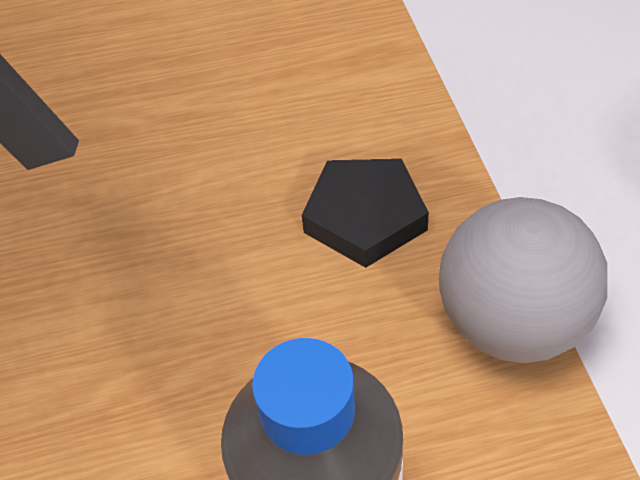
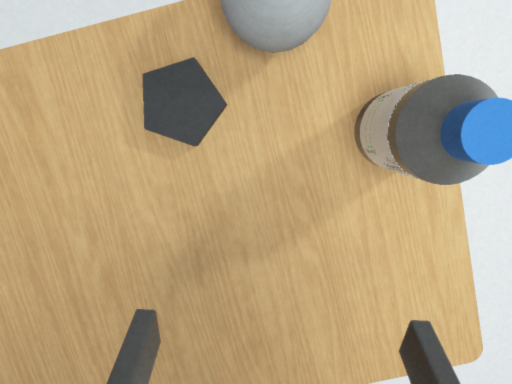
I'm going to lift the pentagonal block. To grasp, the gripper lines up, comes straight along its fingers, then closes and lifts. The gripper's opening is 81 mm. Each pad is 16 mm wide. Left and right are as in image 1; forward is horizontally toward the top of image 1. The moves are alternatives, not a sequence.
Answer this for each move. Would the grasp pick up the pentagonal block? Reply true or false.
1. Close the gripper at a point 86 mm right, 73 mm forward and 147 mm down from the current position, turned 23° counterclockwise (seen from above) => true
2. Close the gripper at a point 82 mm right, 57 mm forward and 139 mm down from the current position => false
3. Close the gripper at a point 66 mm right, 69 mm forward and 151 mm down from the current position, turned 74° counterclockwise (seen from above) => false
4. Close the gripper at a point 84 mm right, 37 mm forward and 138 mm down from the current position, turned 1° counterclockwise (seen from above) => false
